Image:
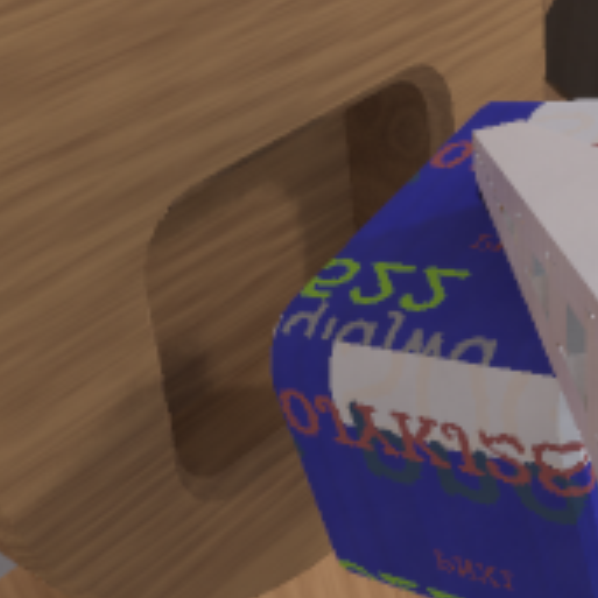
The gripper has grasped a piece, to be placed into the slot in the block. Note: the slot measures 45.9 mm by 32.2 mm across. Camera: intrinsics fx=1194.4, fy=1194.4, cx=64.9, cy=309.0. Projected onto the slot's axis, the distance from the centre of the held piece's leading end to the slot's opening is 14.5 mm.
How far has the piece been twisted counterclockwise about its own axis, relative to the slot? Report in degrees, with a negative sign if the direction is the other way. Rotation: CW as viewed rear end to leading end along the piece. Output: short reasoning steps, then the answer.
Across its leading end, its midline runs from [387, 204] to [454, 440]
Matched to the slot, that would run from [399, 193] to [443, 452]
So it's rolled about 8° counterclockwise
So: +8

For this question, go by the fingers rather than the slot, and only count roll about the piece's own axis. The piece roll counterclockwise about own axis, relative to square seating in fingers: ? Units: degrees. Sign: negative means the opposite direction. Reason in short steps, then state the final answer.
Across its leading end, its midline runs from [387, 204] to [454, 440]
Square in the fingers, that would run from [393, 198] to [449, 446]
So it's rolled about 4° counterclockwise
So: +4

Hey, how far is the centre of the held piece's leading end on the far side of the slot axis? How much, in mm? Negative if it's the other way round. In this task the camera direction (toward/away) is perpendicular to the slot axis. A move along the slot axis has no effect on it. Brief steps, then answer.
Leading end at [422, 329], slot at [323, 279]
Gap along the axis ≈ 14.5 mm
Pushed straight in, it lands at [307, 294]
Its miss has a component of 11.1 px toward the camera
Scale that way ≈ 5.56 px/mm
Offset = 11.1 / 5.56 = 2.0 mm
So: -2.0

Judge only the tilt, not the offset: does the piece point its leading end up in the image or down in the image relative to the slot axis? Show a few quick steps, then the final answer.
Leading end at [422, 329]
10 mm back along its center line: [518, 343]
If it were straight, that would be at [515, 356]
The difference has a component of 14.3 px up in the image
At about 10.85 px/mm, that's 14.3 / 10.85 = 1.3 mm
Its rear end leans asin(1.3 / 10) = 7° that way, so its leading end points down in the image
So: Down

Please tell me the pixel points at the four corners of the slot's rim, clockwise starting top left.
[149, 230], [440, 66], [453, 315], [198, 505]

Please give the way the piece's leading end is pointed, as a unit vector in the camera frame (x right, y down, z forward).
[-0.67, -0.12, 0.74]

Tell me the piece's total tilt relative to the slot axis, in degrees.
8°

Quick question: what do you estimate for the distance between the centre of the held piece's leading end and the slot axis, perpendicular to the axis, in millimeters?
2.9 mm
